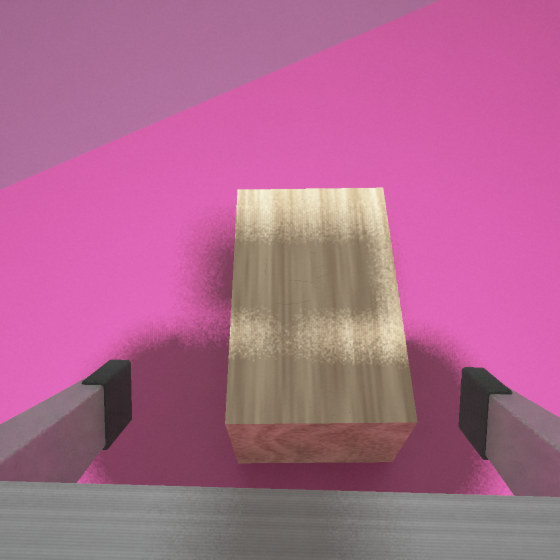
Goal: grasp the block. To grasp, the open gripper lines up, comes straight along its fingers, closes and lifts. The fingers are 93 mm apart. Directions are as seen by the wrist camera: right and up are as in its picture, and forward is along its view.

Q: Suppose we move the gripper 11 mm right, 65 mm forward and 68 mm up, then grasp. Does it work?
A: No

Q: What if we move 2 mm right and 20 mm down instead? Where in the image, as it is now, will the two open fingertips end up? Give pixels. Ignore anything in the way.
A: (138, 459) and (466, 468)

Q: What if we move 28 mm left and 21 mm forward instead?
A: (64, 377) and (350, 383)

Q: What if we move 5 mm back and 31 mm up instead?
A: (126, 283) and (466, 289)
